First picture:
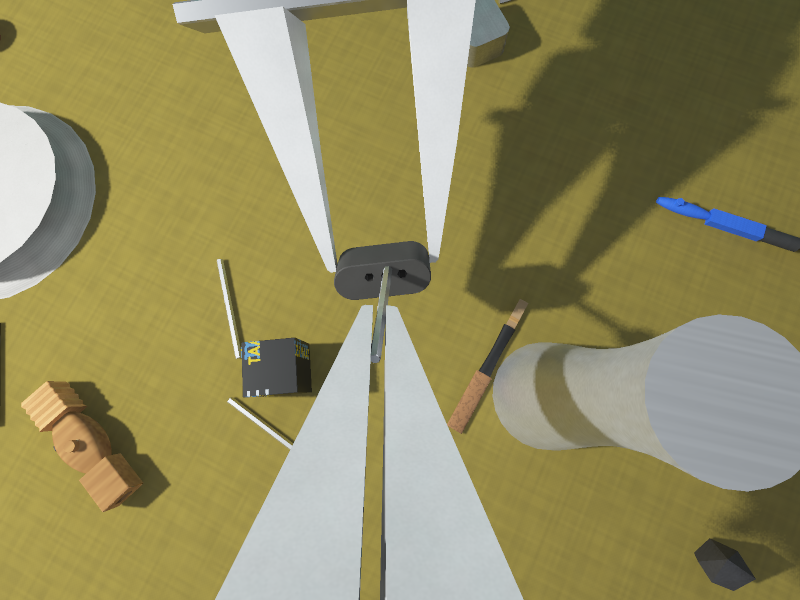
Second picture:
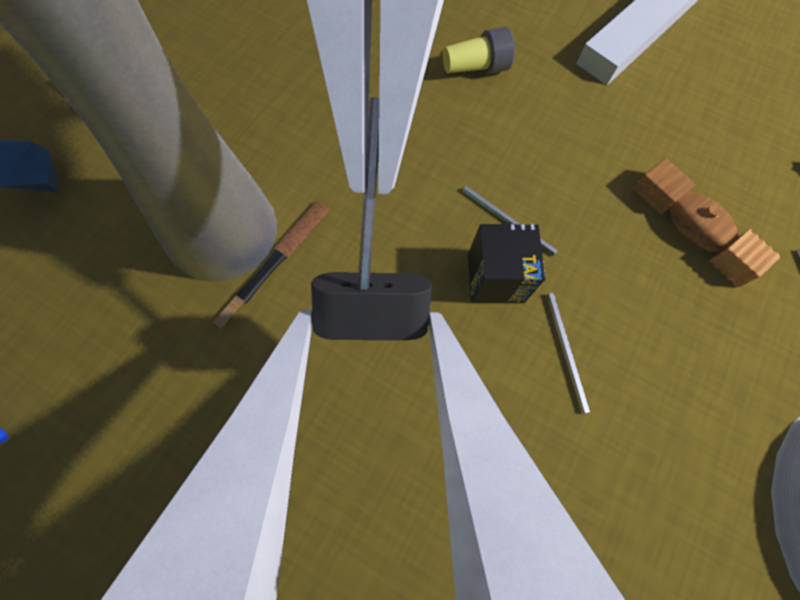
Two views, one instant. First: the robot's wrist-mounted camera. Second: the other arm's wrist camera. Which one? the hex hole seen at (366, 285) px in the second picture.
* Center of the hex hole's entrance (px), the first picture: [385, 275]
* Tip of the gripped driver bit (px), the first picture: [387, 269]
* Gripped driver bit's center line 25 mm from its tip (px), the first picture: [382, 306]
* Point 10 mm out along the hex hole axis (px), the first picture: [385, 289]
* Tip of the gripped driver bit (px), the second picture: [363, 288]
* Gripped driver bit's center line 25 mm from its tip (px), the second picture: [369, 204]
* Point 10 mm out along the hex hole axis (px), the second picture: [367, 253]
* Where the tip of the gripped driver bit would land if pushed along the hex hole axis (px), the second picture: [363, 288]
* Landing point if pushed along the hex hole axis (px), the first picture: [387, 269]

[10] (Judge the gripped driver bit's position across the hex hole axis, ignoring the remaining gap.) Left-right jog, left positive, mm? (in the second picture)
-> -1.1 mm

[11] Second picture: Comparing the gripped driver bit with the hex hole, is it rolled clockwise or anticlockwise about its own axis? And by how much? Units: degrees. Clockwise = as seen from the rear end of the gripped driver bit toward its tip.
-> Hard to tell from this view: probably between 18° clockwise and 12° anticlockwise. A closer look or another angle would help.

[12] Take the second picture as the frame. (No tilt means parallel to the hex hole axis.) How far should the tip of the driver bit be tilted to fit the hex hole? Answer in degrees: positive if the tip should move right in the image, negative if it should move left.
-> +3°

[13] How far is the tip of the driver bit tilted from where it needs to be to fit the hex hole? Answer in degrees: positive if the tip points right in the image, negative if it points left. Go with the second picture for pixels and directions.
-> -3°

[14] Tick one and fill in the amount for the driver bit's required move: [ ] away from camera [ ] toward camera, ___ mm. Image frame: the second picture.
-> Away from camera, 2.5 mm
